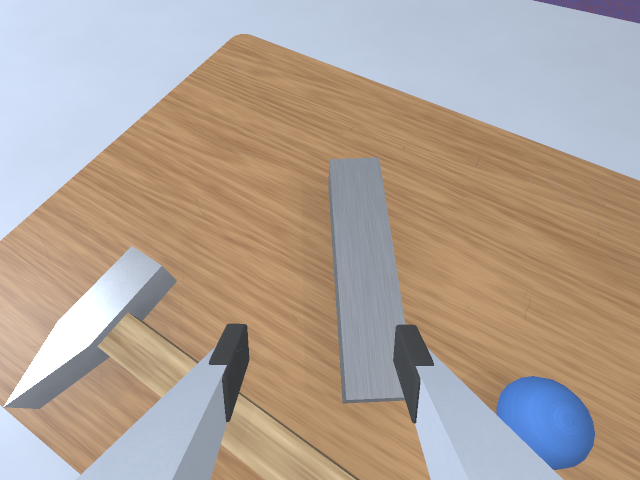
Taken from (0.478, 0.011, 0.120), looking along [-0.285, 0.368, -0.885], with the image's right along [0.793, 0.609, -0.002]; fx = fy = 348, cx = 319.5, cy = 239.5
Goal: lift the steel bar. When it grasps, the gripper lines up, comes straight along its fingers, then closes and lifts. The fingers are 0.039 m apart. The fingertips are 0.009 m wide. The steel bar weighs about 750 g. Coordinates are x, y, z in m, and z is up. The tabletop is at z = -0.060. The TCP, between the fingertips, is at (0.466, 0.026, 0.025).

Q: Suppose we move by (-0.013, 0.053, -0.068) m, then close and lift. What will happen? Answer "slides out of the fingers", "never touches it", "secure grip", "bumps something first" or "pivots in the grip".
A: secure grip

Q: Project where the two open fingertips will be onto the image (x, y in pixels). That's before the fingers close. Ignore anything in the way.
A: (325, 268) and (402, 269)

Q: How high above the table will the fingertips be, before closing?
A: 0.017 m

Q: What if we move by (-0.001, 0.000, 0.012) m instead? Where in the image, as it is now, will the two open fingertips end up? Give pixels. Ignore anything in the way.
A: (235, 328) and (398, 329)

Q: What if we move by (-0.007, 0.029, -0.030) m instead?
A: (302, 284) and (405, 285)

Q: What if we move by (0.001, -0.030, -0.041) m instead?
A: (211, 440) and (326, 441)

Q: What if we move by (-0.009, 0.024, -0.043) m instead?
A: (291, 302) and (386, 302)

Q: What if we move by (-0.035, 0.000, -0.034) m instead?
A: (198, 304) and (300, 304)

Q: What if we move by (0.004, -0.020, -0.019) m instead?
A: (225, 420) and (358, 421)

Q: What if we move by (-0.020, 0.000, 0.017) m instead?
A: (175, 276) and (335, 277)
